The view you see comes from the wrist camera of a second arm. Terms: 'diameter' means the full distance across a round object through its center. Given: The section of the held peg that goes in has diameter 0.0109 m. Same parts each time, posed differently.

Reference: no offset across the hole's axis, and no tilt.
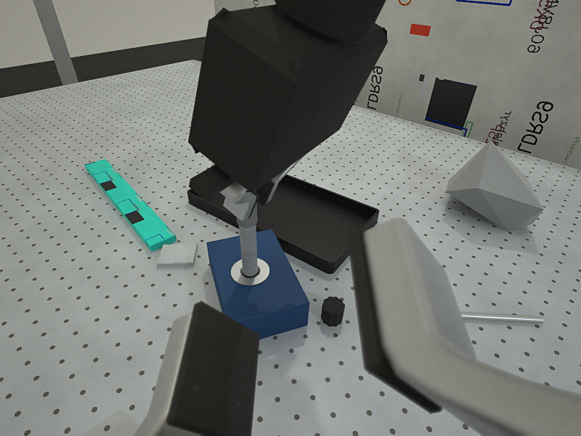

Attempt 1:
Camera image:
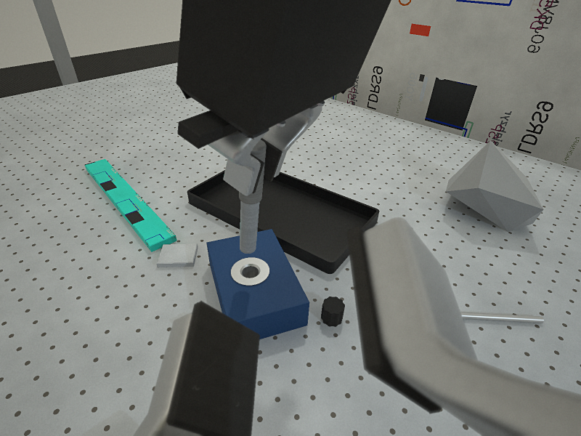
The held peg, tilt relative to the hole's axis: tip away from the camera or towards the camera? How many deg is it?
Away, 8 deg
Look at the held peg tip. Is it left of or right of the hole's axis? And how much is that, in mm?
Left, 1 mm

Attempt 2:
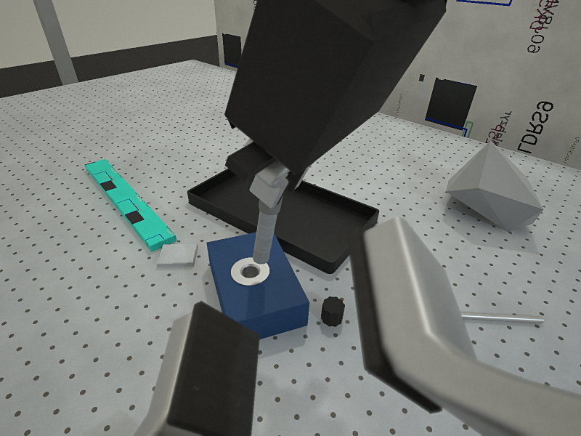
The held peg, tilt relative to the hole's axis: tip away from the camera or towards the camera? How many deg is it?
Away, 5 deg
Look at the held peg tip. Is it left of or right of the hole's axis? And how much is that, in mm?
Right, 8 mm

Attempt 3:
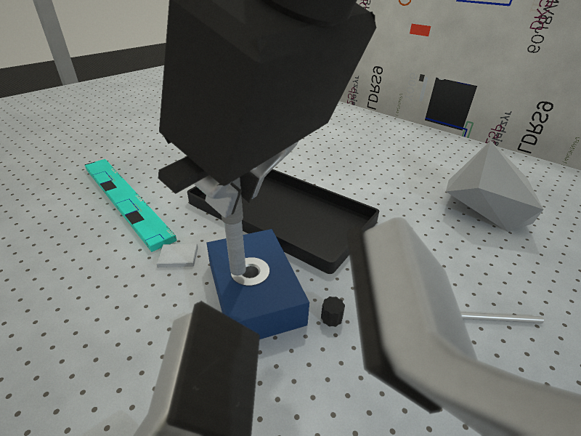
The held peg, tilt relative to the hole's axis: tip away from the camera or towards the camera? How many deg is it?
Towards, 1 deg
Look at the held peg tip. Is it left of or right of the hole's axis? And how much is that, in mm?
Left, 8 mm

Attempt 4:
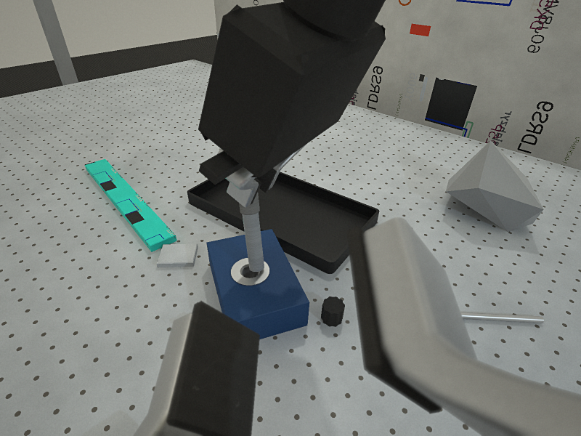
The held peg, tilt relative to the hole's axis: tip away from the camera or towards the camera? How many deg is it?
Towards, 13 deg
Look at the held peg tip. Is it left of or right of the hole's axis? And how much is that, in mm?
Right, 5 mm
